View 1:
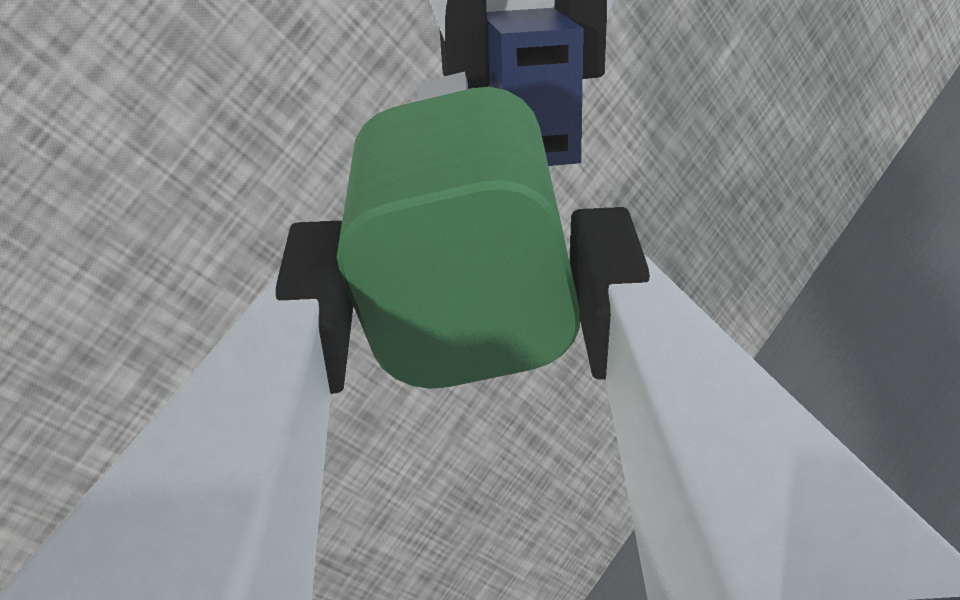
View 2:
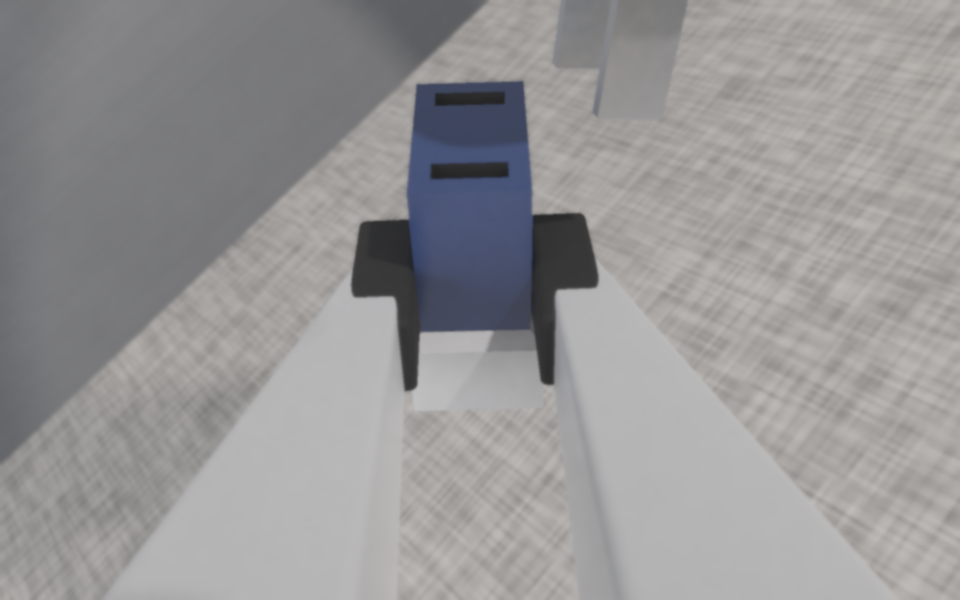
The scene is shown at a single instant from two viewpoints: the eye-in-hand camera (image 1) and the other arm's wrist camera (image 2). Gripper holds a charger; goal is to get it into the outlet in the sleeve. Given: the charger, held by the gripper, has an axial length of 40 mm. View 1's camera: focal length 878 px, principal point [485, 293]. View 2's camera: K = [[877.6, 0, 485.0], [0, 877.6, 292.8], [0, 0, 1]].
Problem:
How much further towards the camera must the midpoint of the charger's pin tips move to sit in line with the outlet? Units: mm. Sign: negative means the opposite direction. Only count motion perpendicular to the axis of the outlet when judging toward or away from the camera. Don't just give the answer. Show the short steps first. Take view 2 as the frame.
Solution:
View 2: tip at [603, 92], outlet at [469, 132]
View 1: tip at [454, 124], outlet at [542, 101]
Let g be the gap along the axis, d the offset away from view 2's camera, and s the offset to the right in view 2
s ≈ 13.0 mm
In view 2 it looks 3.3 mm out along the axis: 0.84 g + 0.54 d - 0.05 s = 3.3
In view 1 it looks -10.9 mm across the axis (right is positive): -0.69 d - 0.72 s = -10.9
Solving: g = 3.3 mm, d = 2.2 mm
Answer: 2.2

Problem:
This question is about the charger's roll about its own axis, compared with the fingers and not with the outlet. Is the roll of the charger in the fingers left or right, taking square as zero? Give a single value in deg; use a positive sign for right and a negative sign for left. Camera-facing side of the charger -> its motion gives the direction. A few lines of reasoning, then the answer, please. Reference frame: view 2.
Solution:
Across its tip, its midline runs from [572, 92] to [633, 92]
Square in the fingers, that would run from [571, 90] to [635, 95]
So it's rolled about 12° right
Answer: 12

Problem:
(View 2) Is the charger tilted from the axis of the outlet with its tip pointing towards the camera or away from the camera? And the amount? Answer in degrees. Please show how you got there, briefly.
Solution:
If it were straight, the charger would be seen about 59° from end-on
It's seen about 70° from end-on
Its back end leans 70 - 59 = 11° away from the camera, so its tip points towards the camera
Answer: 11° towards

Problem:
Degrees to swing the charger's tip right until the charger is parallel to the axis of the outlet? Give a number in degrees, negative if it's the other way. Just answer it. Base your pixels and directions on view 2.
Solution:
6

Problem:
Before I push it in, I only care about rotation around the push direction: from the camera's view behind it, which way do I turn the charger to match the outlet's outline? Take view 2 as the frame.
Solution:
Clockwise

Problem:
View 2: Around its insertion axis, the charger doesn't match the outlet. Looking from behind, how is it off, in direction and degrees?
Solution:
Counter-clockwise by 12°
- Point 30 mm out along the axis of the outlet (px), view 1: [602, 168]
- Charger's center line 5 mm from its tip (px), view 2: [612, 41]
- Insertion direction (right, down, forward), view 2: [0.02, 0.72, 0.69]
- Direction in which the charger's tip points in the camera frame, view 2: [-0.09, 0.83, 0.56]
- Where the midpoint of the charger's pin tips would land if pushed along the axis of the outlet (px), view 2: [601, 121]
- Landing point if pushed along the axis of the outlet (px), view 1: [451, 117]

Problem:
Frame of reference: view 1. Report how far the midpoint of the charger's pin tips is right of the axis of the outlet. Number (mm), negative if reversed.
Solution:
-13.0
